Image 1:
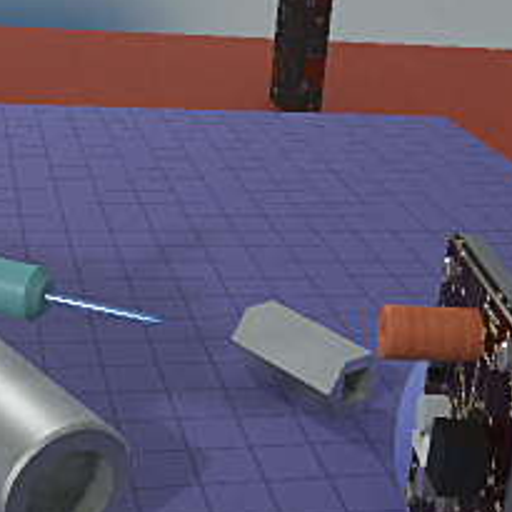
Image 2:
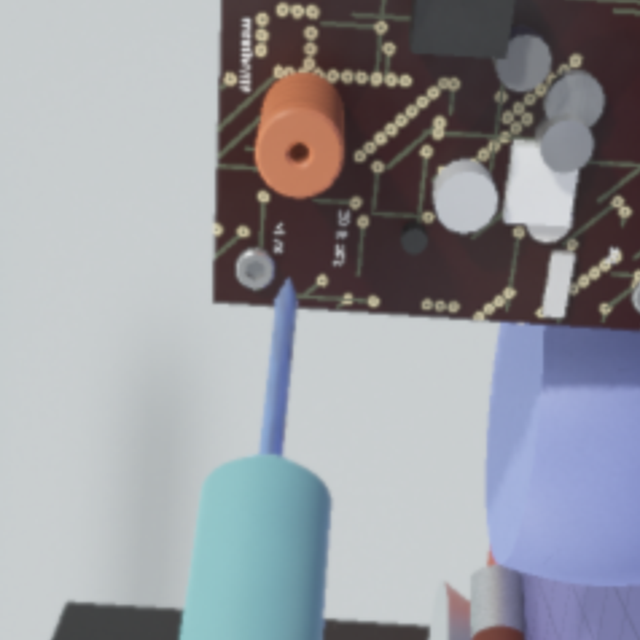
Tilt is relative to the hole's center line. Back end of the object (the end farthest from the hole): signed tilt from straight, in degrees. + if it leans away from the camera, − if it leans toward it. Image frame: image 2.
21°

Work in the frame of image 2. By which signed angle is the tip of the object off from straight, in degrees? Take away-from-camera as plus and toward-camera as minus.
-21°
